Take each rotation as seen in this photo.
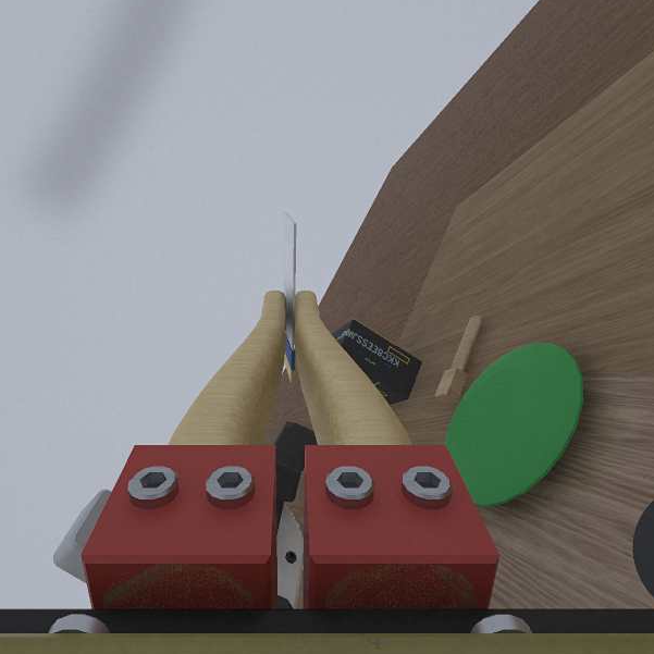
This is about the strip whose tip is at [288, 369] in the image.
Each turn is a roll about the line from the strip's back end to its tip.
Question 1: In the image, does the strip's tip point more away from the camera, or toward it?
away
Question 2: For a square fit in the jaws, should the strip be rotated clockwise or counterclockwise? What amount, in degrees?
clockwise, 9.1°
